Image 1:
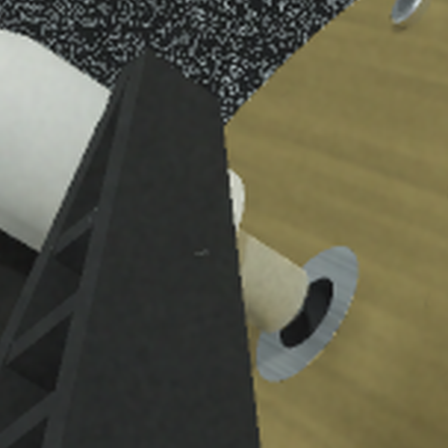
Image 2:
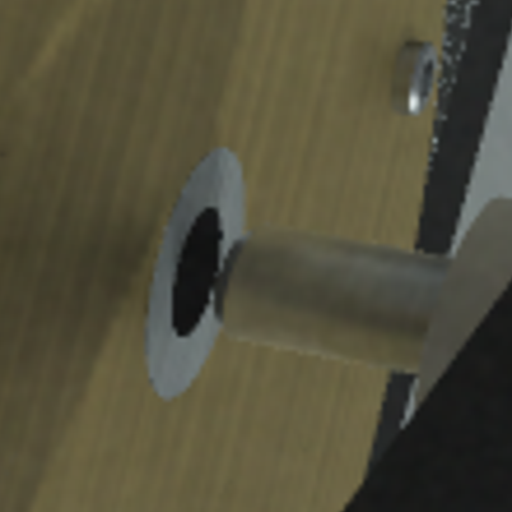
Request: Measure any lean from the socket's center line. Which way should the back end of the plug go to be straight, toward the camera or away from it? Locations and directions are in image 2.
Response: Away from the camera, by 2°.
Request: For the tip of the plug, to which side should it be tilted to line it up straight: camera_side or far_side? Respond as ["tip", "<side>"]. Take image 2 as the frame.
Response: ["tip", "camera_side"]
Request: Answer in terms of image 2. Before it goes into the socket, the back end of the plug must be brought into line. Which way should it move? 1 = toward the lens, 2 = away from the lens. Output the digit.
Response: 2
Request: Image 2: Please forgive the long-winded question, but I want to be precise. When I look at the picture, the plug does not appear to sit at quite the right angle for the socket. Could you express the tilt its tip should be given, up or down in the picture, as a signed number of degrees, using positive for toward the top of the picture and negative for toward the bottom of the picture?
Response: -5°
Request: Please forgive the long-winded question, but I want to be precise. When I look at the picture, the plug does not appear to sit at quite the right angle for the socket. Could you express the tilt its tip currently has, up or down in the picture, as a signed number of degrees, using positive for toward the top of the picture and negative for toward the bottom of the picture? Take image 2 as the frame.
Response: +5°
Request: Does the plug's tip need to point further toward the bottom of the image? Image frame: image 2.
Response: Yes
